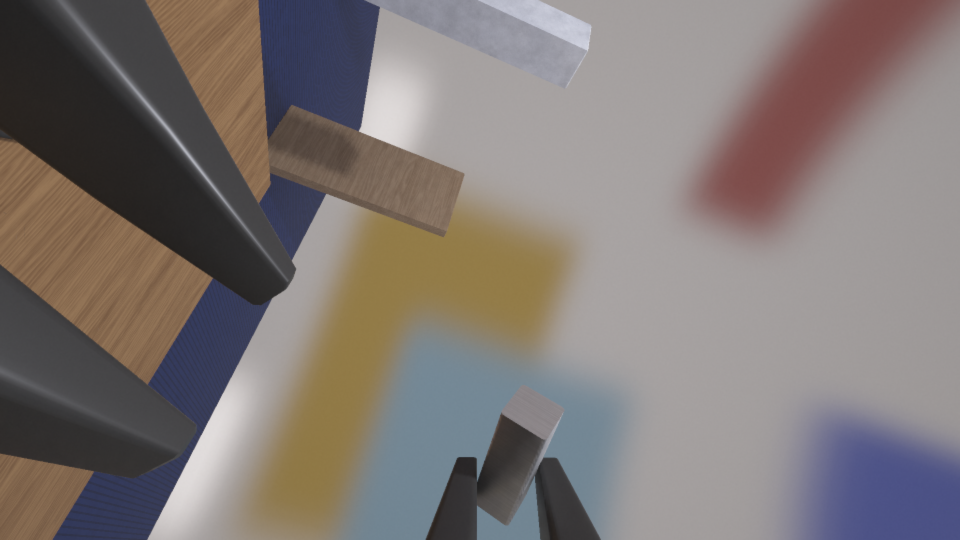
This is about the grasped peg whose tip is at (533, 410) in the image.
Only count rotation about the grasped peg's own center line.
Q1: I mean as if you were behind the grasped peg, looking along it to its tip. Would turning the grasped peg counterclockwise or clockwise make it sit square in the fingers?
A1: clockwise

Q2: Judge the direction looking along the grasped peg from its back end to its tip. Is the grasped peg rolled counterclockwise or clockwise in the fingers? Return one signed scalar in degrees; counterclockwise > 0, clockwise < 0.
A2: +31

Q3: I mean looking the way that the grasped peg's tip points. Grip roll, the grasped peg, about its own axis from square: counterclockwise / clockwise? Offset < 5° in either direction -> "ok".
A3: counterclockwise

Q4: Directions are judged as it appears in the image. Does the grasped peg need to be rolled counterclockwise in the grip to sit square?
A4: yes
